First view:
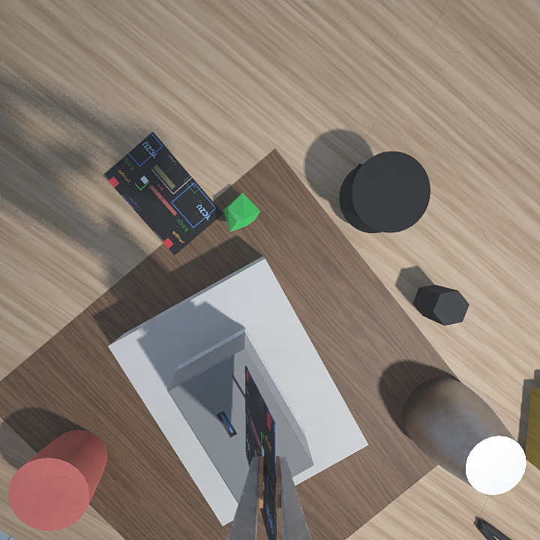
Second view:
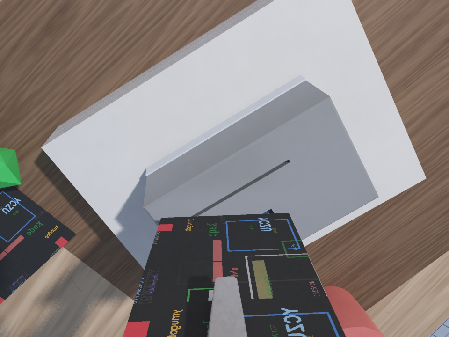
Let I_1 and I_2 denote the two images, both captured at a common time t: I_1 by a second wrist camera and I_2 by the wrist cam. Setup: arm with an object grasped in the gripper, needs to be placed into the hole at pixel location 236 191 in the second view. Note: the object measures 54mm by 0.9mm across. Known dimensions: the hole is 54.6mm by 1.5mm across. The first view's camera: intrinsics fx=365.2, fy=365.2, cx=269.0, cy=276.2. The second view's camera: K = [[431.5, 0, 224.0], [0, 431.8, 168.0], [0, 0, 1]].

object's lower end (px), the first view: (246, 409)
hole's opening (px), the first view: (252, 410)
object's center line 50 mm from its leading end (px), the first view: (259, 449)
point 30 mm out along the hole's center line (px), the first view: (253, 434)
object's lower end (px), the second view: (225, 216)
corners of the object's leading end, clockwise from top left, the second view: (164, 217), (285, 212), (285, 214), (164, 219)
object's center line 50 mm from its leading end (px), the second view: (228, 275)
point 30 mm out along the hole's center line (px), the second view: (247, 225)
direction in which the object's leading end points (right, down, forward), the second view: [-0.02, -0.26, 0.97]
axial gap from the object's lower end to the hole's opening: 13.9 mm
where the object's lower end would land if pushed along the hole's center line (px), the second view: (221, 201)
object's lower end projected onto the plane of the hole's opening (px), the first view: (246, 399)

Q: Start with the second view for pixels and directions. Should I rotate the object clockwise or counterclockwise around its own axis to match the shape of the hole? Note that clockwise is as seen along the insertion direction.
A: counterclockwise

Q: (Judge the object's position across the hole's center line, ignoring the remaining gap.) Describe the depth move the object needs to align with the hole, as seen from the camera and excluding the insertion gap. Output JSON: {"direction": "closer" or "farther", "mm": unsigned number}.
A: {"direction": "closer", "mm": 2.4}

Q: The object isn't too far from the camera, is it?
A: Yes, it is.

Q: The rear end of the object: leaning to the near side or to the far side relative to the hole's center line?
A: near side

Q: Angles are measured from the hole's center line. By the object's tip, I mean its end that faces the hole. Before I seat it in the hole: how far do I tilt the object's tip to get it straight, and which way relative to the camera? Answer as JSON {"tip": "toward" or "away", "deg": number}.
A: {"tip": "toward", "deg": 8.7}

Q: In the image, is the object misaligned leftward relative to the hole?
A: Yes

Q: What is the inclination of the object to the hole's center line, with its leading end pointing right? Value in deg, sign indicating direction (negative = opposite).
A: 3.3

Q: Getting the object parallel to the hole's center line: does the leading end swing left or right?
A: left

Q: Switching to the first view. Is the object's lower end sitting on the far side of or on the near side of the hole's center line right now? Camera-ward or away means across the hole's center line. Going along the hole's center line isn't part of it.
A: near side

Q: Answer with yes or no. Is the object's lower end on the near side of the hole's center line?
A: yes
